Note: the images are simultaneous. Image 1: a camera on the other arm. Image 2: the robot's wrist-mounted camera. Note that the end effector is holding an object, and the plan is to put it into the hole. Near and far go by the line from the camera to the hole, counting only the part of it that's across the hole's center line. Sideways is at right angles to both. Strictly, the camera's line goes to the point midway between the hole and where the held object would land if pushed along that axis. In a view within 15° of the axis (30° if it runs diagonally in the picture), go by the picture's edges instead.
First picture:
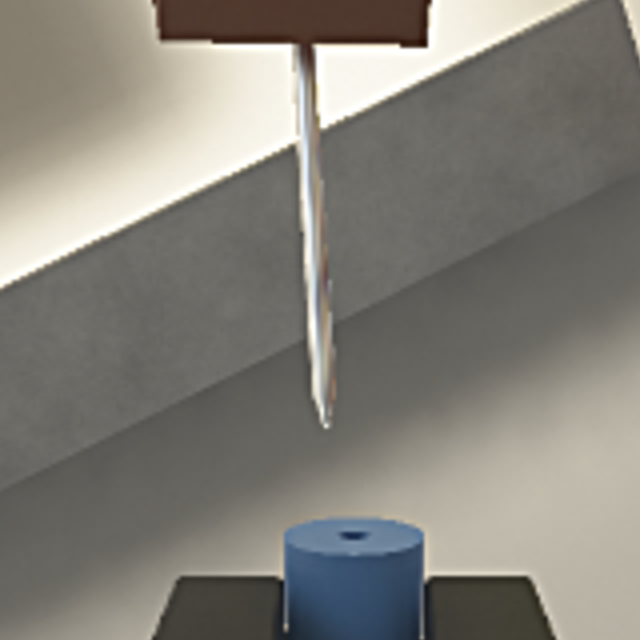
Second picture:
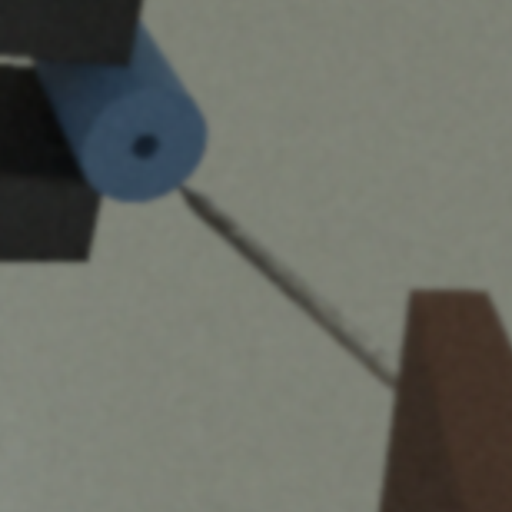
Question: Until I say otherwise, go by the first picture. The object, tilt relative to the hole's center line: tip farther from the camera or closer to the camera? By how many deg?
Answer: Closer, 16 deg

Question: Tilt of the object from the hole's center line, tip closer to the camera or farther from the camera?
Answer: Closer

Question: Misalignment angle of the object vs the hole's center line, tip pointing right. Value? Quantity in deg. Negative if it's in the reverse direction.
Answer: 3

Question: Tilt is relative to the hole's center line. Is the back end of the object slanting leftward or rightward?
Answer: It slants leftward.

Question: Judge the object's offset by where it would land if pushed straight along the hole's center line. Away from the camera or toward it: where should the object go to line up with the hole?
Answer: Away from it

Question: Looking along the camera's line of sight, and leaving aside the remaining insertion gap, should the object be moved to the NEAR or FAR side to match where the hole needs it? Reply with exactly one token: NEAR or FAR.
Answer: FAR

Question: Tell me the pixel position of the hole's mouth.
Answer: [354, 535]

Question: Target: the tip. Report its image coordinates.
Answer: [326, 428]

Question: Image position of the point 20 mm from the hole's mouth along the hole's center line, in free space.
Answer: [354, 309]

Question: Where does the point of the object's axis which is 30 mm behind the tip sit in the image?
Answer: [304, 74]

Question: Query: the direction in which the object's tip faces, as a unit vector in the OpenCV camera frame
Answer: [0.06, 0.99, 0.12]

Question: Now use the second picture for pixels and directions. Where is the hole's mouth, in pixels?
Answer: [145, 146]

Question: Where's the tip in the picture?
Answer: [178, 185]

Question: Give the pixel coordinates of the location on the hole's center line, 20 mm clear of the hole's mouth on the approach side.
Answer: [222, 282]

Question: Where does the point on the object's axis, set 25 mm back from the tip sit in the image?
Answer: [374, 358]

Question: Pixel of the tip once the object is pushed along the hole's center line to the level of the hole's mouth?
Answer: [143, 124]

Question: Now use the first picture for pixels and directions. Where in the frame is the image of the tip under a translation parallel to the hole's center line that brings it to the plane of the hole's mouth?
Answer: [327, 537]
